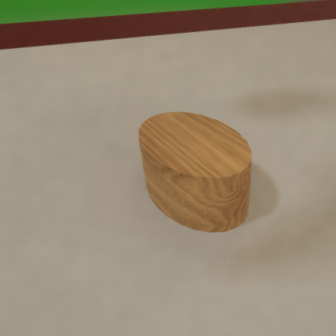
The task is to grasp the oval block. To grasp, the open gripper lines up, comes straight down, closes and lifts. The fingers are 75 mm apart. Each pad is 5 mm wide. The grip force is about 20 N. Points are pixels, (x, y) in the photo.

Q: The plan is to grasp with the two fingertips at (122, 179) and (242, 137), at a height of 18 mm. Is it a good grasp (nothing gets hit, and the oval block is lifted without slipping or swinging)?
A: Yes
